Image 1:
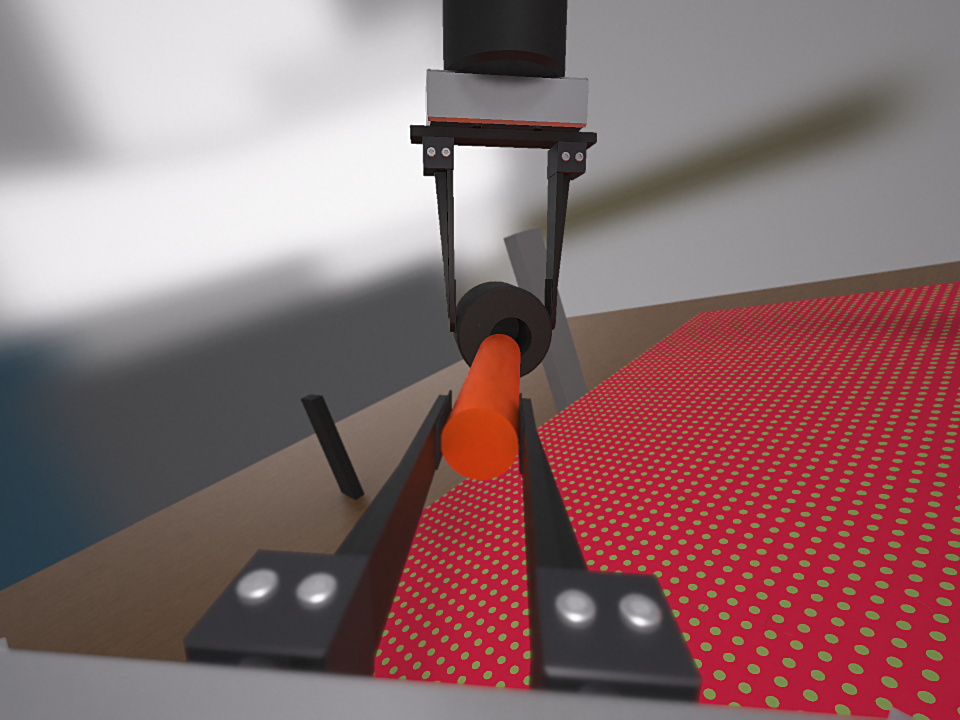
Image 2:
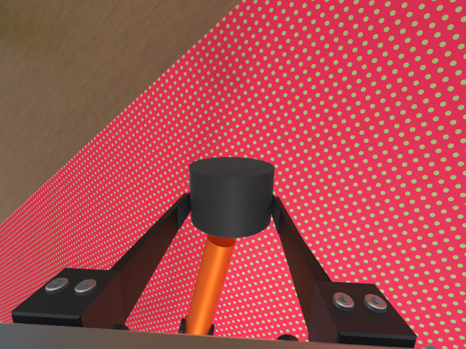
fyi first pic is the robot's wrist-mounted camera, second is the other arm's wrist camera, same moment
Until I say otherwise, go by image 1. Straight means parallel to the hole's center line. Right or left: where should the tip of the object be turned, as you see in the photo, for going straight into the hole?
left
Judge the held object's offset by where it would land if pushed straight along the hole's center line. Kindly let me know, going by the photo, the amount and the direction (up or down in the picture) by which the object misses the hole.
Down, 4.5 mm
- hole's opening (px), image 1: (510, 338)
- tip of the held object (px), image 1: (499, 354)
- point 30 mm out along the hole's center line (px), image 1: (521, 349)
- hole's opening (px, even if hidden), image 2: (235, 216)
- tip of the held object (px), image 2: (221, 237)
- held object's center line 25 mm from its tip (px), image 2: (214, 263)
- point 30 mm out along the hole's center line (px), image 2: (234, 250)
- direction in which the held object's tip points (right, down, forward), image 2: [0.24, -0.93, -0.28]
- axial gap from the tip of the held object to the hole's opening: 21.8 mm
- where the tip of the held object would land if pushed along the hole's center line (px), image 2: (221, 213)
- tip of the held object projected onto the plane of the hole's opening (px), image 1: (492, 346)
